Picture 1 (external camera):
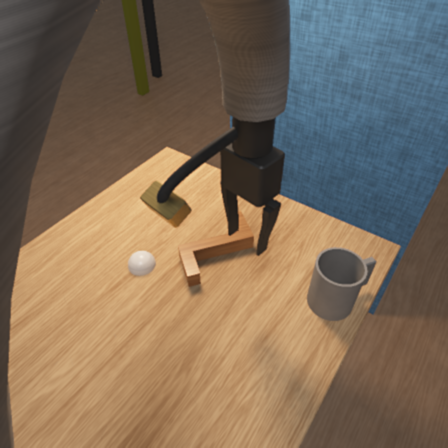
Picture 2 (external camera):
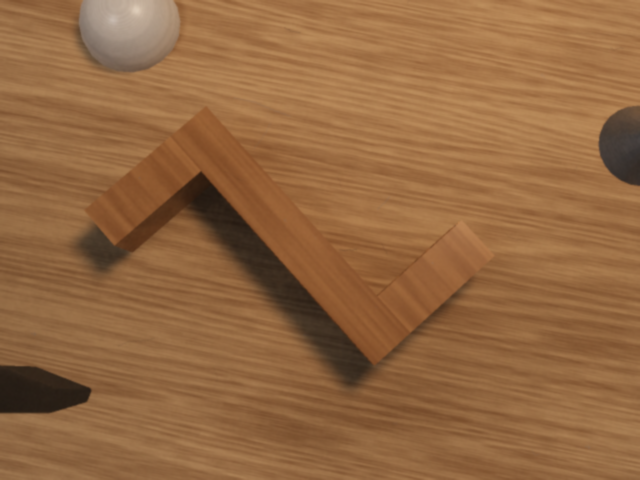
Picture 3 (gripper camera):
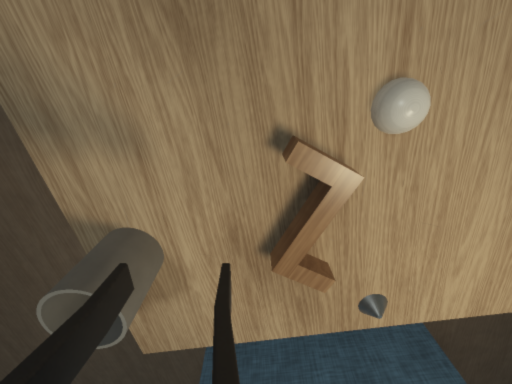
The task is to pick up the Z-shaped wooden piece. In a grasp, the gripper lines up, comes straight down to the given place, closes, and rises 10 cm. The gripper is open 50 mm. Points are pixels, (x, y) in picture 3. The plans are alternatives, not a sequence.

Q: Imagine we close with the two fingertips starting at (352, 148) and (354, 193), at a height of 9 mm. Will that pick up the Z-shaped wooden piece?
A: No.

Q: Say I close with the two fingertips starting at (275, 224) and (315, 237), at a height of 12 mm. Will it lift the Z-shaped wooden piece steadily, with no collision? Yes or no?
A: Yes

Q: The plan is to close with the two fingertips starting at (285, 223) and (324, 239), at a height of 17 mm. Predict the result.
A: It's held firmly, and lifts cleanly.
